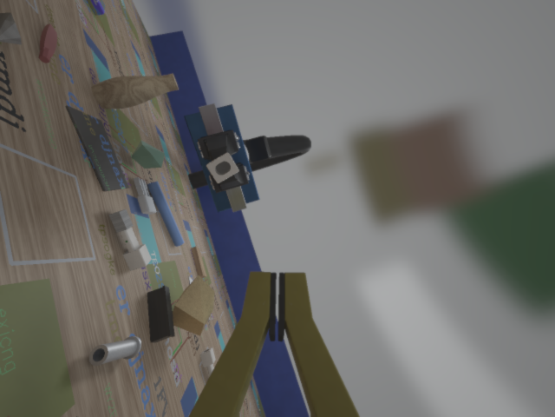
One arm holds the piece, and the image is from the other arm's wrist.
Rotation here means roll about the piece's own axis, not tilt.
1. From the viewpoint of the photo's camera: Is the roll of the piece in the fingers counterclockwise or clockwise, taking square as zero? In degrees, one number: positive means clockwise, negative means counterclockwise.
-14
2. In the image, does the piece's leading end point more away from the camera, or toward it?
Toward
